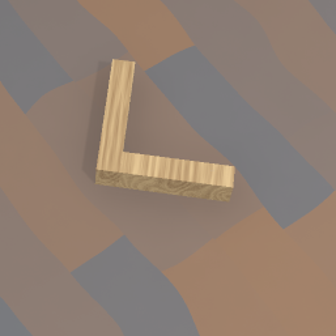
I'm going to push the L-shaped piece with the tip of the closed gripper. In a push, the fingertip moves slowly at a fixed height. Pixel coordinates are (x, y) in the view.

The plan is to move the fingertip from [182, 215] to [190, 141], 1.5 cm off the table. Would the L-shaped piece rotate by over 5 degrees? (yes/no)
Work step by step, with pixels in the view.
In the view, it goes mostly up.
The center of mass is at [142, 147].
The push's line passes right of the center of mass.
Pushing up, right of the center of mass, turns it counterclockwise.
Answer: yes
